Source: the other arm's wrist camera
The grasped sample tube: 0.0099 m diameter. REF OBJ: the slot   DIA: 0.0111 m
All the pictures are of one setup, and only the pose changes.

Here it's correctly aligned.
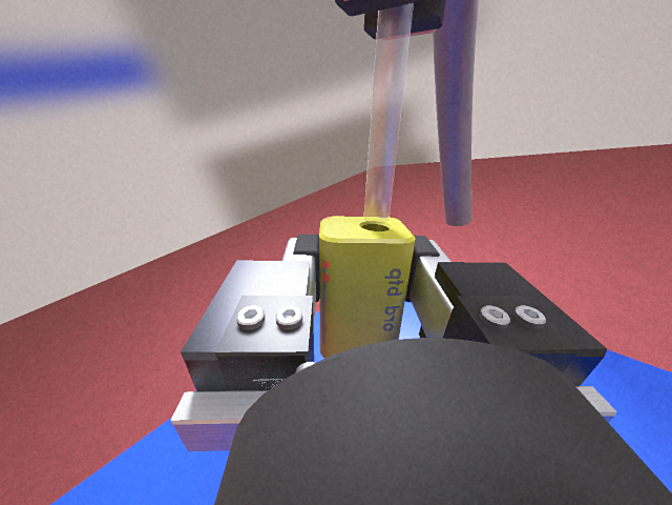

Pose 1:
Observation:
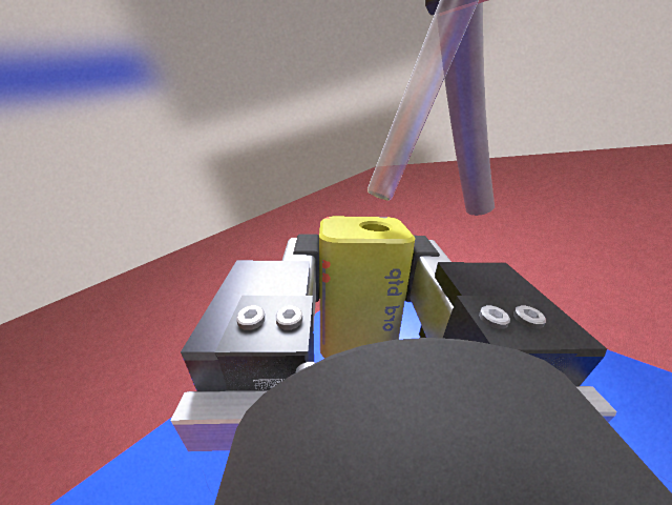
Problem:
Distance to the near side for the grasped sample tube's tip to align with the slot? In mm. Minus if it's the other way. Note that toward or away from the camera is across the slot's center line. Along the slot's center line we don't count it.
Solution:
0.3

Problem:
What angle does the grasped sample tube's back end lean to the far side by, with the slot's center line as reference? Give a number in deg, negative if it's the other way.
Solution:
0
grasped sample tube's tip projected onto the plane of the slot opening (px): [376, 225]

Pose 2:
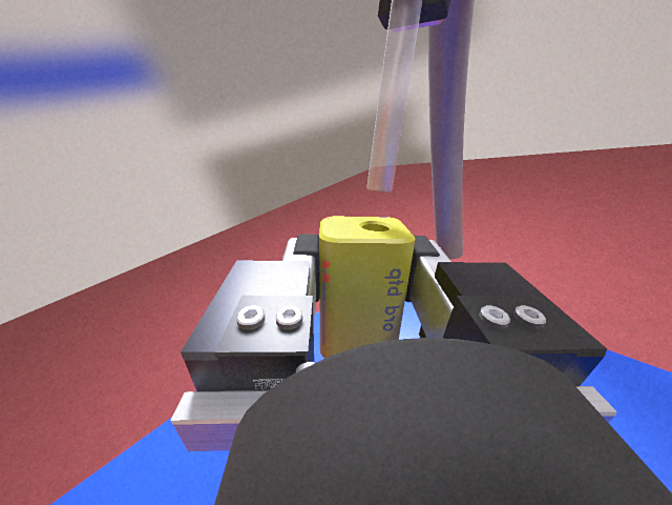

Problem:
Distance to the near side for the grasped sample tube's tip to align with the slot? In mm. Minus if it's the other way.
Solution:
4.8

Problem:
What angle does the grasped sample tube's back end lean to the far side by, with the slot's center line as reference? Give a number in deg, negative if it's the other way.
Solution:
9
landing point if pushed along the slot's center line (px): [376, 222]

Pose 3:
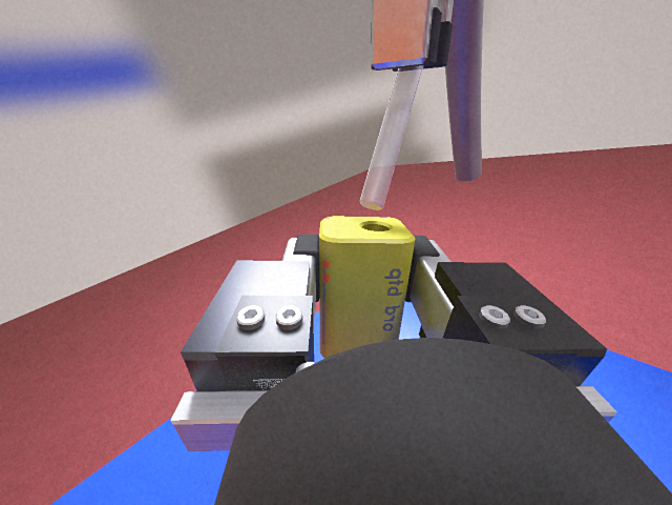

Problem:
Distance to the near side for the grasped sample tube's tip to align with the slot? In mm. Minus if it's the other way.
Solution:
4.3

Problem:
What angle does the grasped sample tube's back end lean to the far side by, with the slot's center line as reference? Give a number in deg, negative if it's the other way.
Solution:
30
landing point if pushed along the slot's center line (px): [369, 222]

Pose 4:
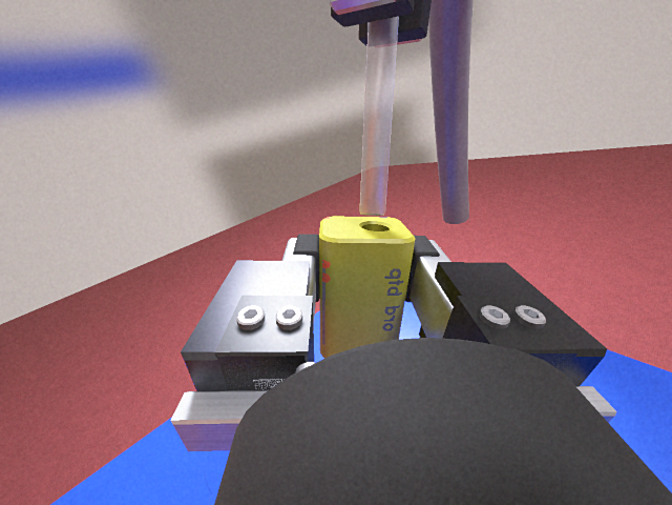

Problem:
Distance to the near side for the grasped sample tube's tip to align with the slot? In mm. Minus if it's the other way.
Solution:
-1.2

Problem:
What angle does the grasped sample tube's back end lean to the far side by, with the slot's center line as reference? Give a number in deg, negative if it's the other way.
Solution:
11
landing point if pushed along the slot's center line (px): [371, 226]

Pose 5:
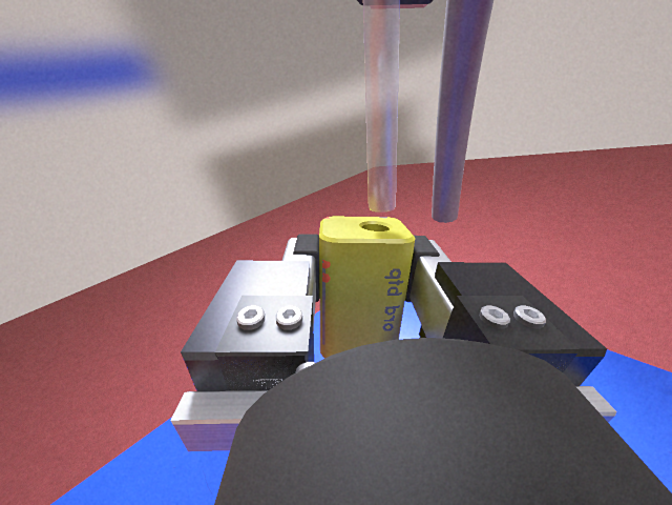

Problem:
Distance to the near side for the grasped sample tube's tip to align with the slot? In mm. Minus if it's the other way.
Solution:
-3.8

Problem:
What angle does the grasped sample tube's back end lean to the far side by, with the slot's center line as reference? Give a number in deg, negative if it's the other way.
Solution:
-2
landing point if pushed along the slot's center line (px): [379, 229]
